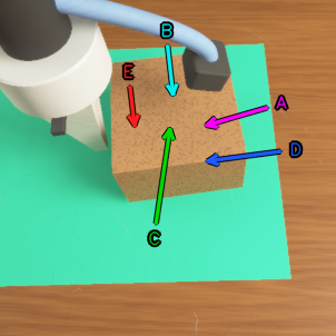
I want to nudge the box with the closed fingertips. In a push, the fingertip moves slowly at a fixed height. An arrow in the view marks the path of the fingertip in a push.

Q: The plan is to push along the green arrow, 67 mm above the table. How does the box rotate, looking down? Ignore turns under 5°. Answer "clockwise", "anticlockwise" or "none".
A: none
